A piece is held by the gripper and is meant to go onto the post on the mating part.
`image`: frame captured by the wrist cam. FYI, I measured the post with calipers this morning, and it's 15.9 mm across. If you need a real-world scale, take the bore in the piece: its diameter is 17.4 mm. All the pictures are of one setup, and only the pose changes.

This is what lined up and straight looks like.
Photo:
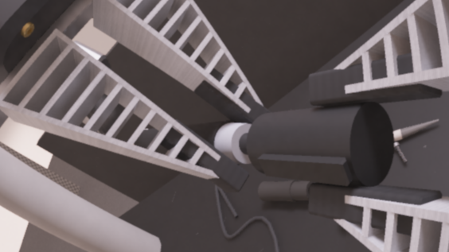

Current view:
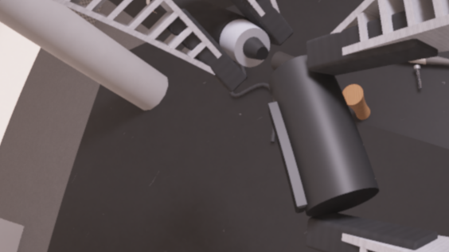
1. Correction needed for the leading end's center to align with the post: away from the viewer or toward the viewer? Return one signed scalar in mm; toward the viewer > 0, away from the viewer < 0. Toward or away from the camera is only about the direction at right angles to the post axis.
5.0
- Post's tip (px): (262, 53)
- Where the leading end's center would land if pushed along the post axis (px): (272, 60)

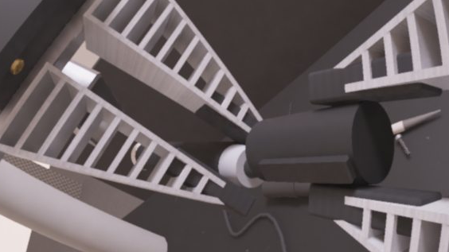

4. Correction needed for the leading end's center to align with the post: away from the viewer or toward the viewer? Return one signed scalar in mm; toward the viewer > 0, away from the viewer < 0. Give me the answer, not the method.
-0.9
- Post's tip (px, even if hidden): (264, 168)
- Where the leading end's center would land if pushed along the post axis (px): (263, 150)

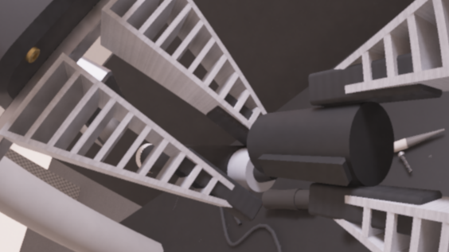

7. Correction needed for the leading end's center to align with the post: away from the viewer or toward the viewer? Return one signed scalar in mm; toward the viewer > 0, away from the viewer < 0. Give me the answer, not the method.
-2.7
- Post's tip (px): (274, 173)
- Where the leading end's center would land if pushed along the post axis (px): (269, 144)

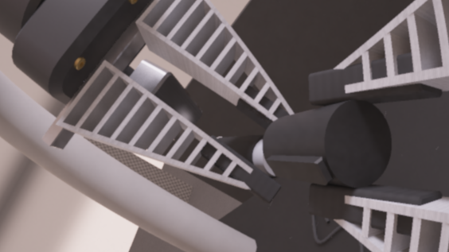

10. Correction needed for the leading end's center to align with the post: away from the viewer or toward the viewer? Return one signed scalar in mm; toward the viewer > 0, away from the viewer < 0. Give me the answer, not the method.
-2.5
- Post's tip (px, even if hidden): (287, 158)
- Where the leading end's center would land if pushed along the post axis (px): (281, 145)

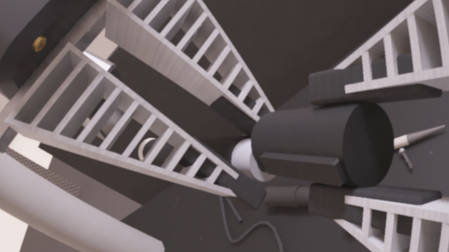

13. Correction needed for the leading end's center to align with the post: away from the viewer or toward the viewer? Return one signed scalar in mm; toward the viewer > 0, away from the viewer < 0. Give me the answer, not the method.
-2.1
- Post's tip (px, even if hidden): (278, 162)
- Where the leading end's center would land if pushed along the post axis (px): (274, 142)

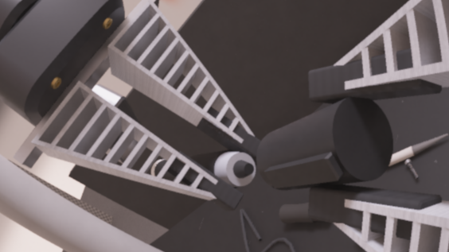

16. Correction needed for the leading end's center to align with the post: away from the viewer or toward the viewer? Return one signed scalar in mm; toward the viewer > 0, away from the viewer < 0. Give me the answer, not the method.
-3.0
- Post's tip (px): (249, 168)
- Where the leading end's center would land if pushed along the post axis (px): (242, 163)

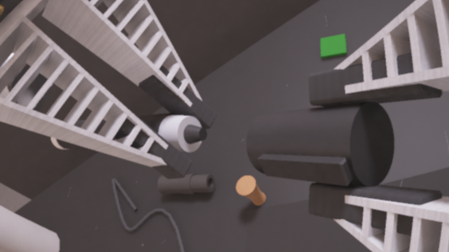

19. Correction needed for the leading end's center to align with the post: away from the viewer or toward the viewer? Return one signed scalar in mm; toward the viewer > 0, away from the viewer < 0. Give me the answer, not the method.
-0.1
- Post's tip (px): (203, 134)
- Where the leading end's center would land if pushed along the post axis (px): (202, 142)
